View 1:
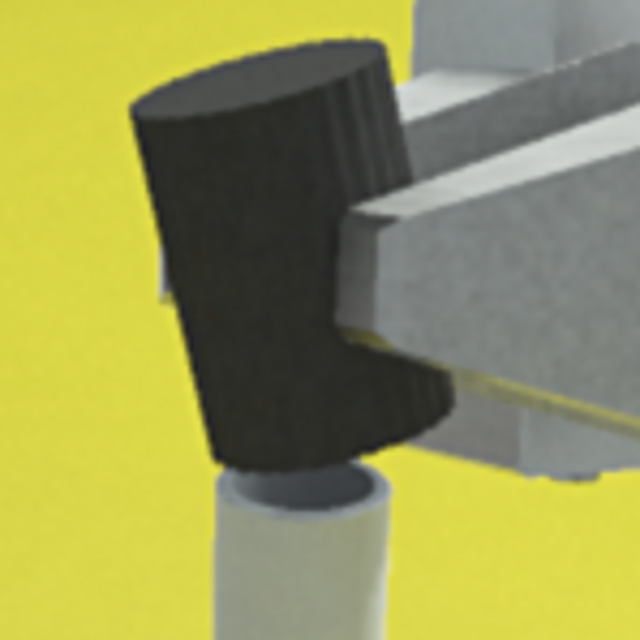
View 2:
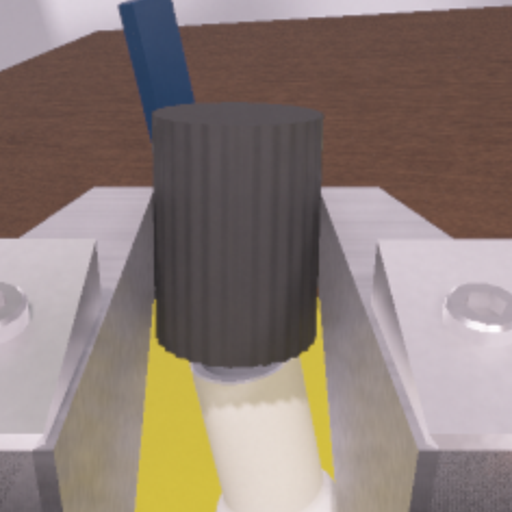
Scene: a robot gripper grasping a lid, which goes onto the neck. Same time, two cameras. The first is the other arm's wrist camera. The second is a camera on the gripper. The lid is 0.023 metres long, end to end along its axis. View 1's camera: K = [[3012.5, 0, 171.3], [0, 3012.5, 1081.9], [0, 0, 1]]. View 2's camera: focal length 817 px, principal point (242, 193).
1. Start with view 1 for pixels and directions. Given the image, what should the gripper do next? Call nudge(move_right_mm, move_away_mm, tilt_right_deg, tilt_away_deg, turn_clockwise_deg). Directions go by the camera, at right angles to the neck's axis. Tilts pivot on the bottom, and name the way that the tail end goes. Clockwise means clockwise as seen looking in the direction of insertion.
nudge(-1.8, -1.2, 14, -4, 0)

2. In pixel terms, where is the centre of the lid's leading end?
(332, 427)

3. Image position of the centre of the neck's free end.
(303, 482)

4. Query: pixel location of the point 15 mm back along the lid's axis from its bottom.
(284, 204)

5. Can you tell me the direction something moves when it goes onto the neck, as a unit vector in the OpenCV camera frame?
[-0.01, 0.83, 0.55]

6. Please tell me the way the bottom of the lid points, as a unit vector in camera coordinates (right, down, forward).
[0.23, 0.85, 0.47]

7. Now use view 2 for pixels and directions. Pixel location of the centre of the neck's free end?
(242, 349)

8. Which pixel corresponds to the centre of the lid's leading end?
(235, 333)

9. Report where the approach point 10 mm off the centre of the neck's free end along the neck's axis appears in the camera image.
(224, 269)

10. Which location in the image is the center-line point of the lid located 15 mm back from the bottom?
(237, 193)

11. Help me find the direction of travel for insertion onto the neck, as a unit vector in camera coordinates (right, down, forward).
[0.19, 0.90, 0.38]

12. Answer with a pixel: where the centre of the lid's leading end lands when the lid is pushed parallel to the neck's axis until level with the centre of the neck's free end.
(242, 360)

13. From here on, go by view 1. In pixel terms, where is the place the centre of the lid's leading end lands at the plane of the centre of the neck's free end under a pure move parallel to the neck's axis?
(330, 476)

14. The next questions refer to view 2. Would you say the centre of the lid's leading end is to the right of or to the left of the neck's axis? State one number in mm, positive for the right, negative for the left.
-0.3
